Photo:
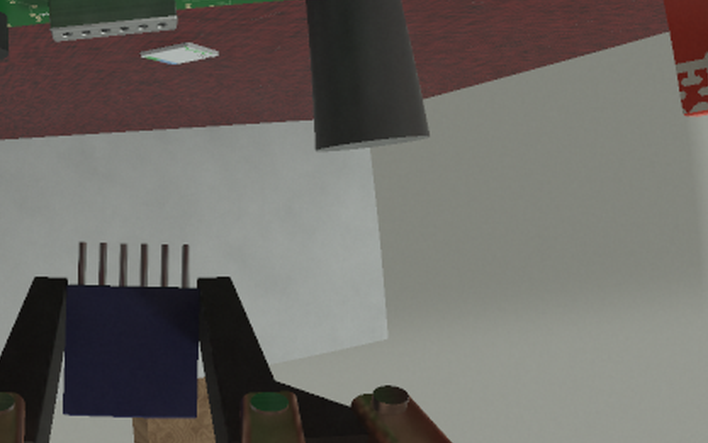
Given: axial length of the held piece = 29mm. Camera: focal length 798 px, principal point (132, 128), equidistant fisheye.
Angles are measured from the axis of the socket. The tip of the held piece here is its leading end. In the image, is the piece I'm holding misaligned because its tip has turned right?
Yes
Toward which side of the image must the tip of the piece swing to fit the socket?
Left
